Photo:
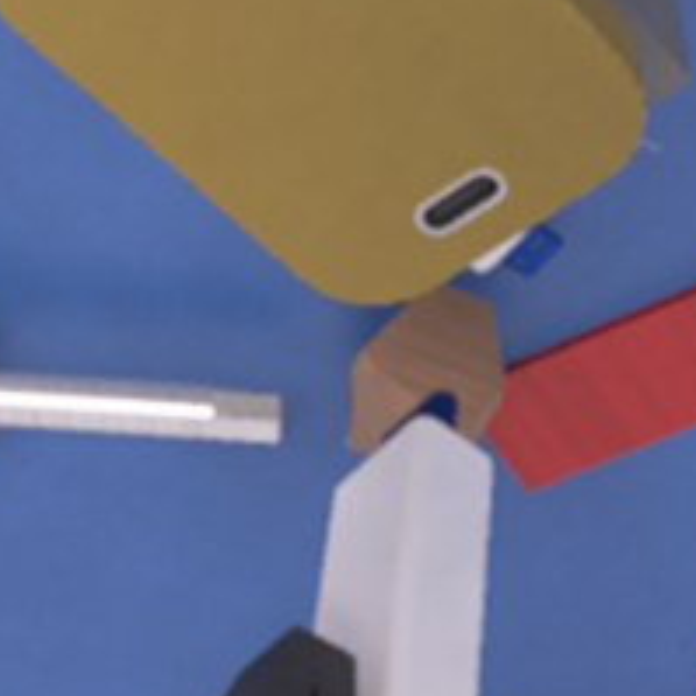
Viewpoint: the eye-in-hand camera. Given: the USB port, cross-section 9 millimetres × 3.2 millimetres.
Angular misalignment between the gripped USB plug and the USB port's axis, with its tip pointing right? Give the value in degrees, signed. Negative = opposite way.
3
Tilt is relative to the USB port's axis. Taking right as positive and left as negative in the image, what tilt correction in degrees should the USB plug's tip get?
-3°
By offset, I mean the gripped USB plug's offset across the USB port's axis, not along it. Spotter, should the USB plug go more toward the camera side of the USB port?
No
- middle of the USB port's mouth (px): (460, 202)
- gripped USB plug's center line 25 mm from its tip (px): (395, 637)
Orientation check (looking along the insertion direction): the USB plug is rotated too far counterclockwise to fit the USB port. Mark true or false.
True
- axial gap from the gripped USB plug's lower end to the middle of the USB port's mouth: 39.6 mm
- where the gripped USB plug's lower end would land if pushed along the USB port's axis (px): (424, 143)
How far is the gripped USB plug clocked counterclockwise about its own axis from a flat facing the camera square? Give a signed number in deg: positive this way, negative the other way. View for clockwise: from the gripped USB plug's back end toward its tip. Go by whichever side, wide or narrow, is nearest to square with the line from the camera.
-35
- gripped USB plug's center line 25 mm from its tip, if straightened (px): (415, 656)
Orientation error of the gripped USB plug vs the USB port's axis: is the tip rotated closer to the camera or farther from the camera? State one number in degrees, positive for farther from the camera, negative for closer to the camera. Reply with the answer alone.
4
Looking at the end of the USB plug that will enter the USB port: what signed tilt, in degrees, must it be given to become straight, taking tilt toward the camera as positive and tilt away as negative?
4°
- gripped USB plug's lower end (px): (419, 420)
